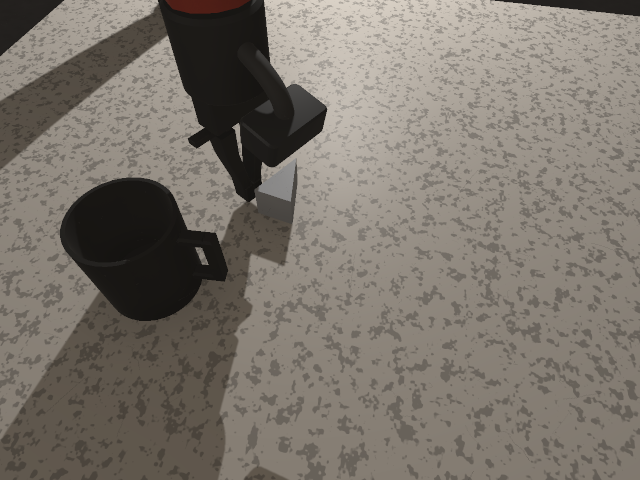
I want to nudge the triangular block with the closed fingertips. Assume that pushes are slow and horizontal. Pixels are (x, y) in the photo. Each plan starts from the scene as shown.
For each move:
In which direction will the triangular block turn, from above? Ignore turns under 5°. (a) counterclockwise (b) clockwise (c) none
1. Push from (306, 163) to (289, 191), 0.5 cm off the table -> c
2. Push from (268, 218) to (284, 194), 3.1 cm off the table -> a
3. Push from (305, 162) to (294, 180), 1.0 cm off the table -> c
